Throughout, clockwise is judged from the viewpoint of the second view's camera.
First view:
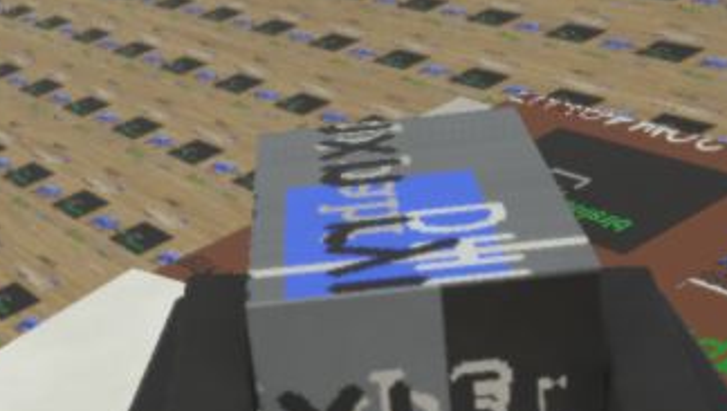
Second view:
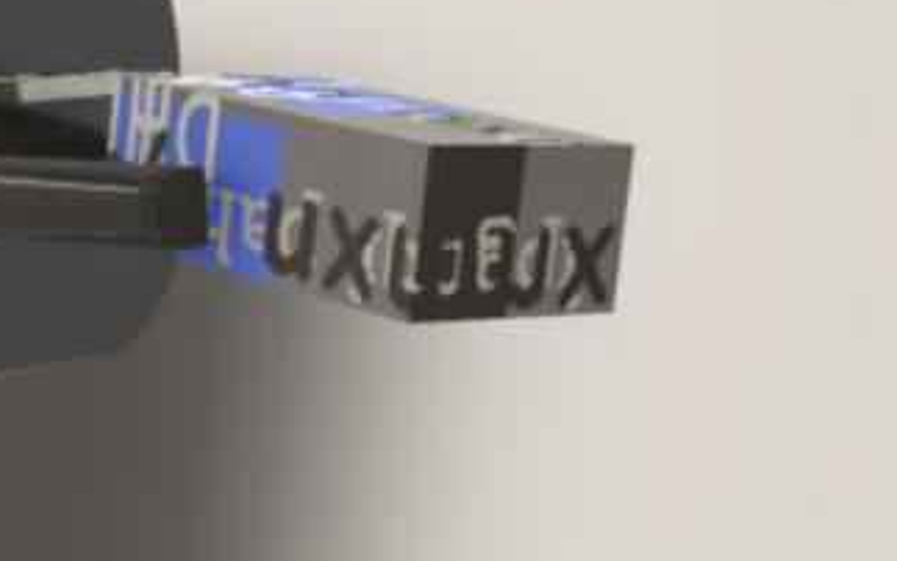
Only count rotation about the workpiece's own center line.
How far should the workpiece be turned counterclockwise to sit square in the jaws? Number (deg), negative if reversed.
5
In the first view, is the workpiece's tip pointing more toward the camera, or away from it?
Away
